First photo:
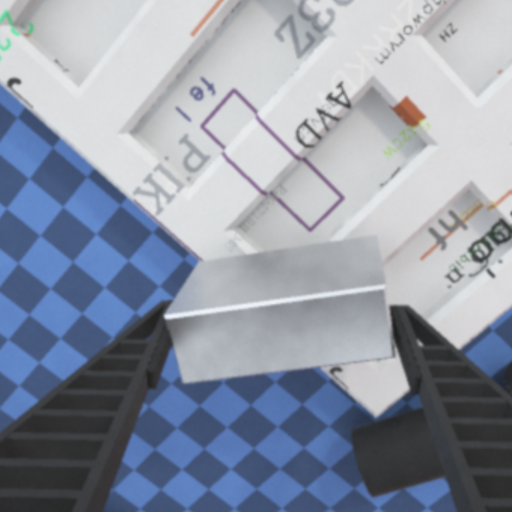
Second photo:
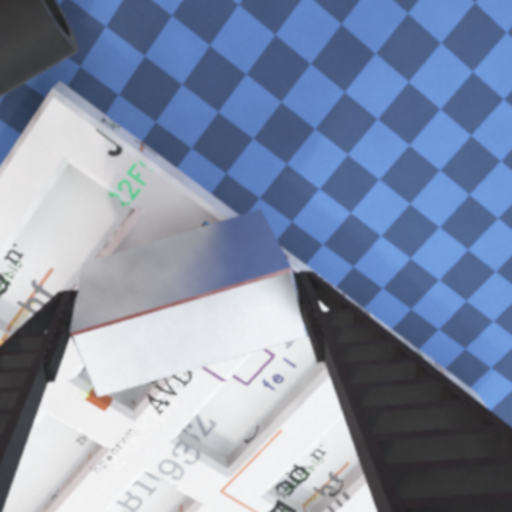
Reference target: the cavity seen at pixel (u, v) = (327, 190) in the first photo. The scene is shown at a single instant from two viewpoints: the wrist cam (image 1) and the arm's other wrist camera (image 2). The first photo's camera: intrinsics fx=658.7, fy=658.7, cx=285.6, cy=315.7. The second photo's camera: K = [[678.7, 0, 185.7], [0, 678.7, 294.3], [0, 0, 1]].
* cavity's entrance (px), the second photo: (156, 335)
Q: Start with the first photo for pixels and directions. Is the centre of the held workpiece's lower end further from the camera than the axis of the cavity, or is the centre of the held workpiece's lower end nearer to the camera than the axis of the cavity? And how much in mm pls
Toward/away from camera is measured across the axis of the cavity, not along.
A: 24.6 mm further
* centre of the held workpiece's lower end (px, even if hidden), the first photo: (292, 277)
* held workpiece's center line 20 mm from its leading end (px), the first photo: (286, 302)
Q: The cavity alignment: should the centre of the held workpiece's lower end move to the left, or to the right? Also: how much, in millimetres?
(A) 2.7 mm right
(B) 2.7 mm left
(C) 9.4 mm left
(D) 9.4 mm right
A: D
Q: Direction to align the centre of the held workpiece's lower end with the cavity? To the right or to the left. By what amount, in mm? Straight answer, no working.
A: 9.4 mm right
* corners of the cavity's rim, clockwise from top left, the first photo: (373, 86), (429, 146), (287, 282), (232, 231)
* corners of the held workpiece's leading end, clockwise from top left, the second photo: (85, 263), (258, 211), (272, 264), (105, 314)
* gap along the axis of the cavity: 4.8 mm
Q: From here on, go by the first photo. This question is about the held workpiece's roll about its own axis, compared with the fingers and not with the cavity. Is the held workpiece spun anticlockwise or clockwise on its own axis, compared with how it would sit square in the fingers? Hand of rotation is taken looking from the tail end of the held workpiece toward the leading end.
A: anticlockwise
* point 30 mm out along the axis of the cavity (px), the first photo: (329, 218)
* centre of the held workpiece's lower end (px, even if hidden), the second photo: (180, 264)
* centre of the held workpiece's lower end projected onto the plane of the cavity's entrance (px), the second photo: (179, 257)
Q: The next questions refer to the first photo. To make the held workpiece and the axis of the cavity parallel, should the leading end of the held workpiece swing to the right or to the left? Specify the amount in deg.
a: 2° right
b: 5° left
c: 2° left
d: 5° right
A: c
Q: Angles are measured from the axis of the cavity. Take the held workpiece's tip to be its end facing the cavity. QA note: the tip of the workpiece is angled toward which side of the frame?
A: Right
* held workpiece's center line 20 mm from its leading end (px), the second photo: (184, 294)
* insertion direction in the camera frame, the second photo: [-0.03, -0.42, 0.91]
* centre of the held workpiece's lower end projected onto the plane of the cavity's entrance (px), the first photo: (292, 272)
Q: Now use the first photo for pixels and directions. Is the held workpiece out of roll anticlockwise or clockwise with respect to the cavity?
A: clockwise
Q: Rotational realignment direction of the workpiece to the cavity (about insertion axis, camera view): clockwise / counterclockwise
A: counterclockwise
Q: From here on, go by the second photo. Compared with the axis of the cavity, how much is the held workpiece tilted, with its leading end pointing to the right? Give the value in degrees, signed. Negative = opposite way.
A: -2
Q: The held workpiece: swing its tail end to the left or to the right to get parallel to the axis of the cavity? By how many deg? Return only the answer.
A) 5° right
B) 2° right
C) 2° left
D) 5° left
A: C
